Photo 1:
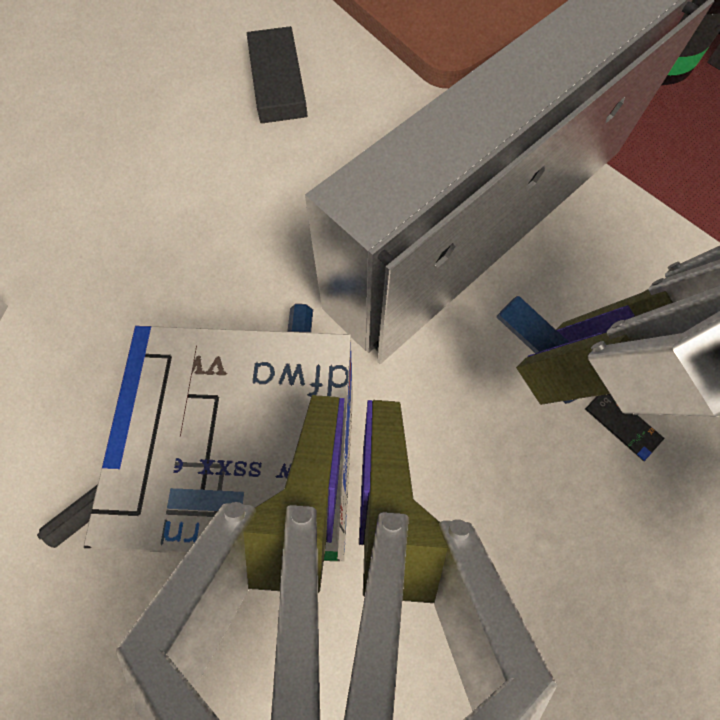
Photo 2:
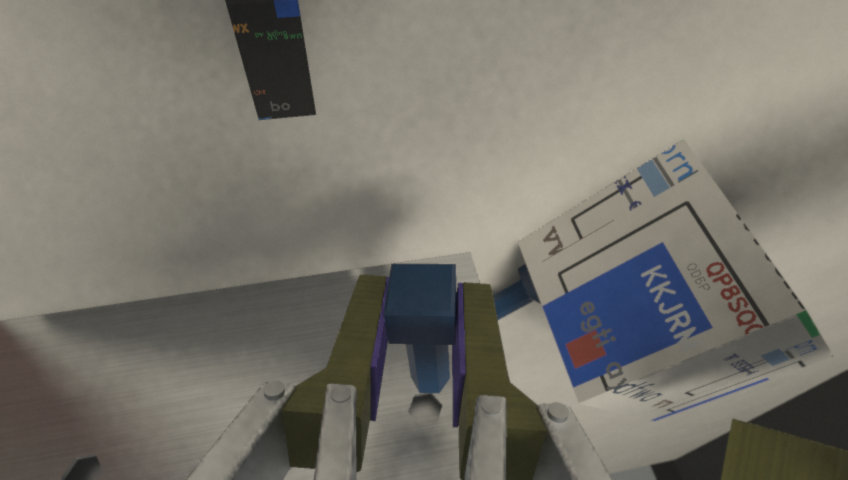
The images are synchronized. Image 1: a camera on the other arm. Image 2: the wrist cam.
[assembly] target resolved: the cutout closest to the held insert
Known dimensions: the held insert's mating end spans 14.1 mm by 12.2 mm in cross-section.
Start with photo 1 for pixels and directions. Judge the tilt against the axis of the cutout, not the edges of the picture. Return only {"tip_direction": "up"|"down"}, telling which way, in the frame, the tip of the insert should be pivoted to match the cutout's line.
{"tip_direction": "down"}
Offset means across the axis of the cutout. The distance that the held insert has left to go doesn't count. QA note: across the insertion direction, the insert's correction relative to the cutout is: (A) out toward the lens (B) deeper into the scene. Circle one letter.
B
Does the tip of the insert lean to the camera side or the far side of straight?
It leans to the camera side, by 11°.
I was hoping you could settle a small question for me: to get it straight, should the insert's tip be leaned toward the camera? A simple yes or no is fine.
No
